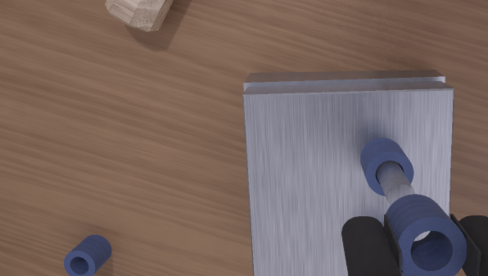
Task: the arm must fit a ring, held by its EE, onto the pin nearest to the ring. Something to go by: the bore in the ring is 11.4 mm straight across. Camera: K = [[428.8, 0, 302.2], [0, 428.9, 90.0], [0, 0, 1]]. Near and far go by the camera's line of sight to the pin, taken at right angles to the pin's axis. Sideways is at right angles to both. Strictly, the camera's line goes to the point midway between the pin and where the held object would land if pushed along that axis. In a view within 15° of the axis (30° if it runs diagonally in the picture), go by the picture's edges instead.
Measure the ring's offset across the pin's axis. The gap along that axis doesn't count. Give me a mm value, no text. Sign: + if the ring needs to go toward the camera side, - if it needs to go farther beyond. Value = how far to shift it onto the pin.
0.9

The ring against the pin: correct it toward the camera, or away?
toward the camera

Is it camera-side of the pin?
No.

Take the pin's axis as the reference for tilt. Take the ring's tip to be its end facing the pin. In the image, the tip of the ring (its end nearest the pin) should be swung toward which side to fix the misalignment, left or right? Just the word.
right

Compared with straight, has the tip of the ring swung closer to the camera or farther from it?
farther

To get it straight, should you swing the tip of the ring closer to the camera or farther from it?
closer
